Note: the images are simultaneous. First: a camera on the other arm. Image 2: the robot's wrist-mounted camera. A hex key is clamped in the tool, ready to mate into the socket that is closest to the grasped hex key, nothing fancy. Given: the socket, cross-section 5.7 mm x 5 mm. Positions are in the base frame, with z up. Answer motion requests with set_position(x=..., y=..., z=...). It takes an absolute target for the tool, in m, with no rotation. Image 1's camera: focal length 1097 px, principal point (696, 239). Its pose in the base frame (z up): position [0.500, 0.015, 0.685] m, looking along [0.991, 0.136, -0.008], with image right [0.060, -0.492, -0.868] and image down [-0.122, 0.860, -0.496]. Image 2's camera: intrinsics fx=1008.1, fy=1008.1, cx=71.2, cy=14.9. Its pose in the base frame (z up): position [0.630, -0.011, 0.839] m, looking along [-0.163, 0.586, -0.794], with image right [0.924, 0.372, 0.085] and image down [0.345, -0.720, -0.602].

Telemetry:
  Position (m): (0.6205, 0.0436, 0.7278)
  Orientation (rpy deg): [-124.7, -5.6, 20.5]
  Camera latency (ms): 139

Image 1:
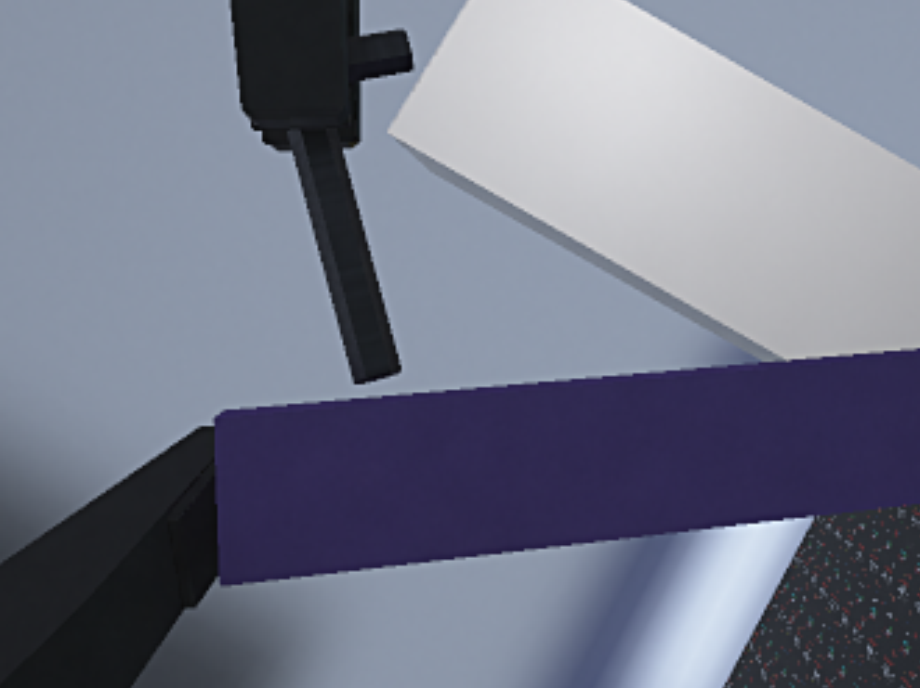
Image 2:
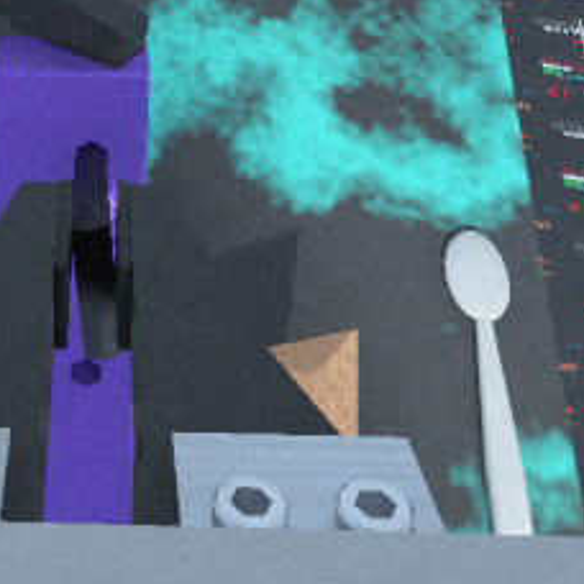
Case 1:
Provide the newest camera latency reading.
139 ms
